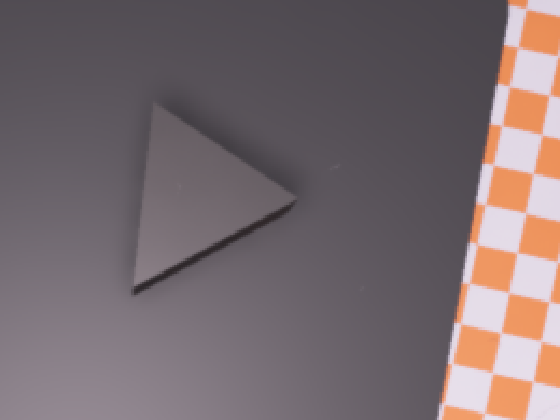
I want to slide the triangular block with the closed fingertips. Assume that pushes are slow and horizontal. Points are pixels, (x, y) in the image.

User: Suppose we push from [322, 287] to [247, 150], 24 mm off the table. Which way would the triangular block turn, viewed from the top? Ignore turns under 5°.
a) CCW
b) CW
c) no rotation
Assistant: a
